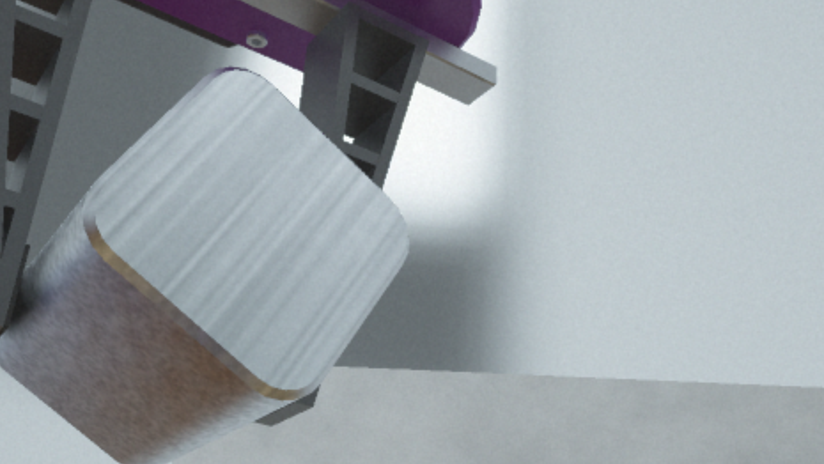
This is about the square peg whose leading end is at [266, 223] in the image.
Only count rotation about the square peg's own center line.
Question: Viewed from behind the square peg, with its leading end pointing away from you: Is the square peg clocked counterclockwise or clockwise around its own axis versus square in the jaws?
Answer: counterclockwise
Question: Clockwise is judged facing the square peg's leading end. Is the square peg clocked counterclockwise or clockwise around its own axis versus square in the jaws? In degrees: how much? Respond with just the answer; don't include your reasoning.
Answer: clockwise, 27 degrees
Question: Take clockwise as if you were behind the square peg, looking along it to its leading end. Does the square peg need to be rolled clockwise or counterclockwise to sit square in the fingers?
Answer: clockwise
